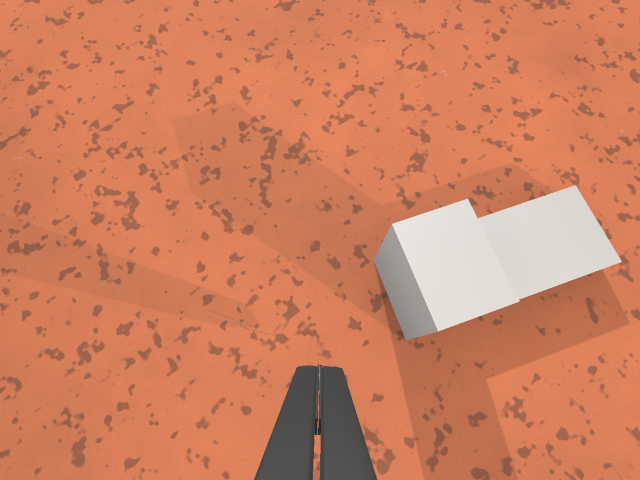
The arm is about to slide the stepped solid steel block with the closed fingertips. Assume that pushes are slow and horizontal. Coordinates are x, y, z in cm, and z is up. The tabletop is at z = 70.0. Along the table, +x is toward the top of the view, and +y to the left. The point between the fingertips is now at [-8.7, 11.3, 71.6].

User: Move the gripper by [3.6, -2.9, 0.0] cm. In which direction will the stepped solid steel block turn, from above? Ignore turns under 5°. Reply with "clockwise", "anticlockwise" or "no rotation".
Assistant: clockwise

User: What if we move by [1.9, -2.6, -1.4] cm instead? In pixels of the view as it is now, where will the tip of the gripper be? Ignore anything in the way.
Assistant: [384, 319]

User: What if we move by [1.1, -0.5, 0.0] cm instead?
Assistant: [334, 339]

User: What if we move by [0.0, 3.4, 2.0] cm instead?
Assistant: [203, 372]

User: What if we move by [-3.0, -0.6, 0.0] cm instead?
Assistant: [337, 471]

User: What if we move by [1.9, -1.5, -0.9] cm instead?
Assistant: [357, 318]

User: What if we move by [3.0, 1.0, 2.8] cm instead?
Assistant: [285, 265]
